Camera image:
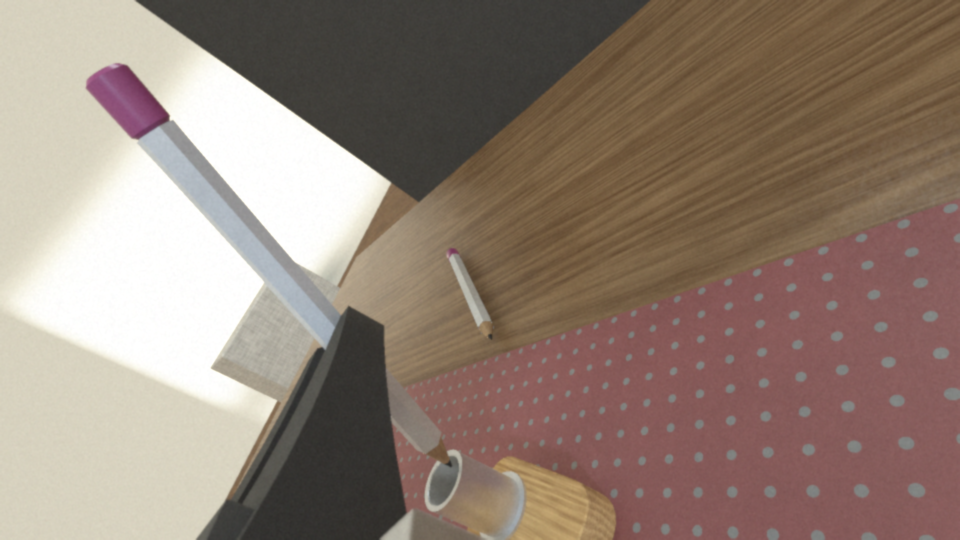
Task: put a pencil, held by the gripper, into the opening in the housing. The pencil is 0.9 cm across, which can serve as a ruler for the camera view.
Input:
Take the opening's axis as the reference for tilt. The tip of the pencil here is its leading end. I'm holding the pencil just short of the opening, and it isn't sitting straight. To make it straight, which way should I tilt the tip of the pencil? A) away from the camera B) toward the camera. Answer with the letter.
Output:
B
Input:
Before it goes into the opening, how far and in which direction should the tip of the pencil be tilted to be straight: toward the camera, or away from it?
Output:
13.0° toward the camera
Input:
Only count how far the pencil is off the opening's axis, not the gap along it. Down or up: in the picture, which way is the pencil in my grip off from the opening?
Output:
up
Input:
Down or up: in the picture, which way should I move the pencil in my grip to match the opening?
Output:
down
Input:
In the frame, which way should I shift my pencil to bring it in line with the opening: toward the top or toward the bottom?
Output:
bottom
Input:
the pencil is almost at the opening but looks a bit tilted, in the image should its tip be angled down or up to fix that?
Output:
its tip should be angled up.
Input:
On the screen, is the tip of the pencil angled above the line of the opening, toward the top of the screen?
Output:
No
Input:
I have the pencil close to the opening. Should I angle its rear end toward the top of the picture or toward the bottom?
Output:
Bottom
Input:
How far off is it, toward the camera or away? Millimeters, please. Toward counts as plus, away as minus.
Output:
+4 mm
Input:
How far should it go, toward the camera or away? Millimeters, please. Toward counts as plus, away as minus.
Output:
-4 mm
